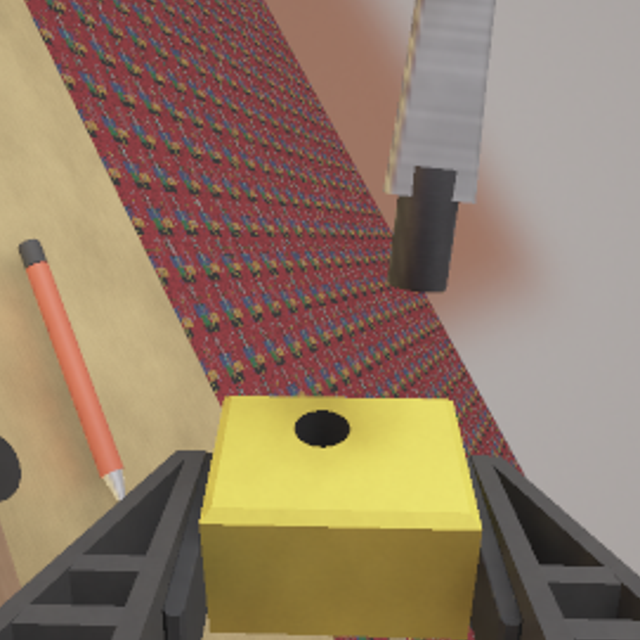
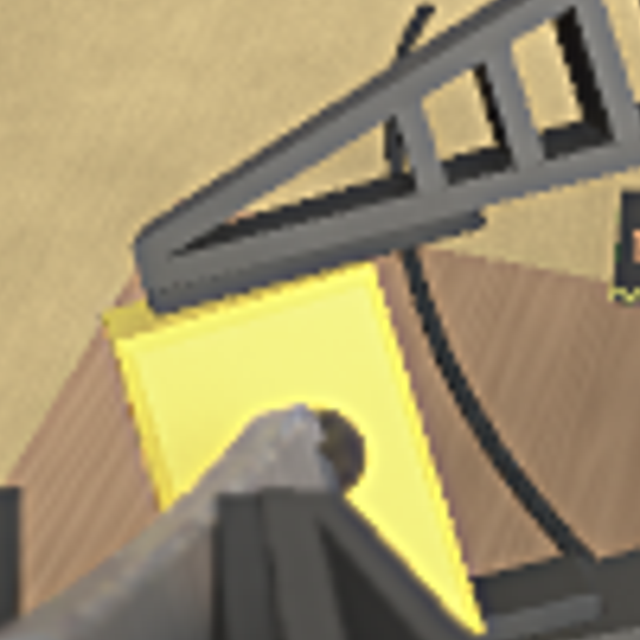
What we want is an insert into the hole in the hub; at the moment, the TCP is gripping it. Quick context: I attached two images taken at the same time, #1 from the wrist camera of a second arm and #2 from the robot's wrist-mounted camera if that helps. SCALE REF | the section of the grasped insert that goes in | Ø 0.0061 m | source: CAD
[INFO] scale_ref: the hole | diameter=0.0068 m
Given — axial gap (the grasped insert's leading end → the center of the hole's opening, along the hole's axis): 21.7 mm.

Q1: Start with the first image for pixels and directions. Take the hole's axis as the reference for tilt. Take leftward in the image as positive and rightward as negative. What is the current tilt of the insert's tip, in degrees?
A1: 5.0°
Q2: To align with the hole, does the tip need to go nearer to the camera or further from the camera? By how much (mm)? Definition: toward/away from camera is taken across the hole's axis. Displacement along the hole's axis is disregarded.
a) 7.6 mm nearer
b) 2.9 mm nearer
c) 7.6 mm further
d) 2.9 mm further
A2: d
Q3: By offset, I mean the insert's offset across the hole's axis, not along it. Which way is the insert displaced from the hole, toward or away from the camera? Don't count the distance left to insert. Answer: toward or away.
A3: toward
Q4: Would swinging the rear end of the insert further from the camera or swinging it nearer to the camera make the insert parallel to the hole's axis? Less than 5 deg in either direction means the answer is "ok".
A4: nearer
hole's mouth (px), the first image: x=322, y=428
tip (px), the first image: x=416, y=286
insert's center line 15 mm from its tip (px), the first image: x=436, y=140
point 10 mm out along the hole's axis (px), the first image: x=322, y=359
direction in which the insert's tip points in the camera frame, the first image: [-0.11, 0.98, 0.14]
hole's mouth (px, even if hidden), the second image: x=266, y=528
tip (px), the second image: x=323, y=452
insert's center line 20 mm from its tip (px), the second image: x=264, y=515
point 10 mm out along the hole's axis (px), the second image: x=286, y=562
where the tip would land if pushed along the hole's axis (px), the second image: x=273, y=394
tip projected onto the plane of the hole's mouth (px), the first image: x=405, y=449
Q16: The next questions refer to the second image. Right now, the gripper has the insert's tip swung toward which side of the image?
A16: Right
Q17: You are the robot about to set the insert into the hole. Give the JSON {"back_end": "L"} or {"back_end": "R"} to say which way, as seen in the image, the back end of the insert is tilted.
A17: {"back_end": "L"}
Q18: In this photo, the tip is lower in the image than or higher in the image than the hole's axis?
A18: higher
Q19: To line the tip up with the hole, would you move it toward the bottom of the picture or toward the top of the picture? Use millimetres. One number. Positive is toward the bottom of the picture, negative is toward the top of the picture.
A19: 10.3
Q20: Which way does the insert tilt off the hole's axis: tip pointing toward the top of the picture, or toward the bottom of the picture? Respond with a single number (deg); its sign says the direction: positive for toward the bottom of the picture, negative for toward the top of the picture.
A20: 0.7
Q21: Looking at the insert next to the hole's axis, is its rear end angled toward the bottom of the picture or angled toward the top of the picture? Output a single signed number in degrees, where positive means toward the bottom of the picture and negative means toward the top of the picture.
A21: -0.7
